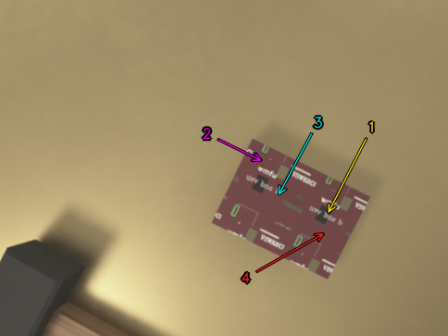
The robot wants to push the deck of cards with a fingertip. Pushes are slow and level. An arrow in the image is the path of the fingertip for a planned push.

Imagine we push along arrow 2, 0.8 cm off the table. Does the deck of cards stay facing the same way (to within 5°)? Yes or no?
No
